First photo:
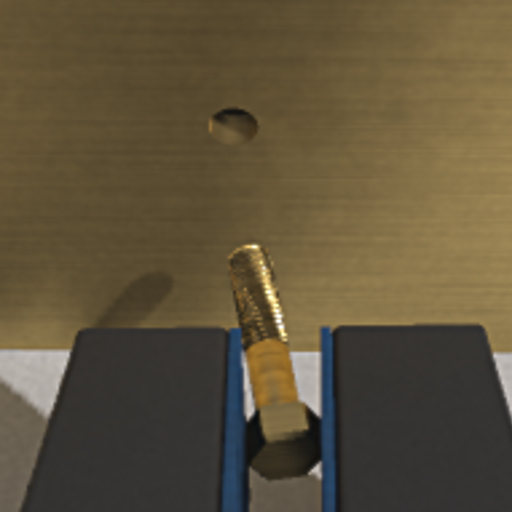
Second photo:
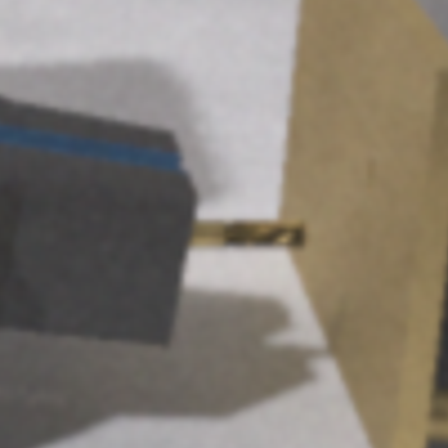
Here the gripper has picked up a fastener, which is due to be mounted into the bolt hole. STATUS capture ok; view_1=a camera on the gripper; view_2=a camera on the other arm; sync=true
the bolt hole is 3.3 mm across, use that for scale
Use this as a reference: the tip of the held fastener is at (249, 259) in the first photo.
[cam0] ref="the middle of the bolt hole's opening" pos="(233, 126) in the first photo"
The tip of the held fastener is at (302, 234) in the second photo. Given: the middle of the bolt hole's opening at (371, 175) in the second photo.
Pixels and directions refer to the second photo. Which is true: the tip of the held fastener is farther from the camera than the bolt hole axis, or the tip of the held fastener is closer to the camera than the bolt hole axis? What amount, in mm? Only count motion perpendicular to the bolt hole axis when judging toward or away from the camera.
0.9 mm farther
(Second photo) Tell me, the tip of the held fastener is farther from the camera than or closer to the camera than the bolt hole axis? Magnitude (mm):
0.9 mm farther
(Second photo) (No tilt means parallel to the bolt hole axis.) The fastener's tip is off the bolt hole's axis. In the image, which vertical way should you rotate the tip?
Down
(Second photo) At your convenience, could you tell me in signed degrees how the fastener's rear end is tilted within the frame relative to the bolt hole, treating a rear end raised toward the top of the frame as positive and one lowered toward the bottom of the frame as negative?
-2°
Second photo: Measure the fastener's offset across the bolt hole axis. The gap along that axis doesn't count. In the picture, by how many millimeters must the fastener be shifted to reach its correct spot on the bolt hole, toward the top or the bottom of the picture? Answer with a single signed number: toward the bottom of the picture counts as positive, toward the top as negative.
-6.2 mm
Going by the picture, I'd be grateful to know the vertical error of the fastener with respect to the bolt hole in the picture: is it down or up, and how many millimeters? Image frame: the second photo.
Down, 6.2 mm
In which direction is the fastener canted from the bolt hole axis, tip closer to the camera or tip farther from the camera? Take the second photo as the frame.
farther
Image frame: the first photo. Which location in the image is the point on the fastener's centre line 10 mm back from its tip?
(270, 371)
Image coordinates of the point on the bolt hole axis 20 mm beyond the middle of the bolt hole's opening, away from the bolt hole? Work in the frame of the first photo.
(226, 354)
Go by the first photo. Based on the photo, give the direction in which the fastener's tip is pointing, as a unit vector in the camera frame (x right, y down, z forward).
[-0.16, -0.78, 0.60]
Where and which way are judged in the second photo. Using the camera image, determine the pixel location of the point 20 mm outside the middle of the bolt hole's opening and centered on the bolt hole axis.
(170, 165)
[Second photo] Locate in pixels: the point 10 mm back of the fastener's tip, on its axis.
(205, 234)
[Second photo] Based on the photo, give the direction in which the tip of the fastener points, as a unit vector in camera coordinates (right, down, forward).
[0.94, -0.01, 0.34]
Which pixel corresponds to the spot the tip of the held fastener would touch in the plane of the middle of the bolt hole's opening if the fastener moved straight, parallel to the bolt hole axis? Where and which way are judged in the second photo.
(366, 237)
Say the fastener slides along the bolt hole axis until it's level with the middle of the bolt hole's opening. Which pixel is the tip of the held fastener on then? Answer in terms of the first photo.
(250, 193)
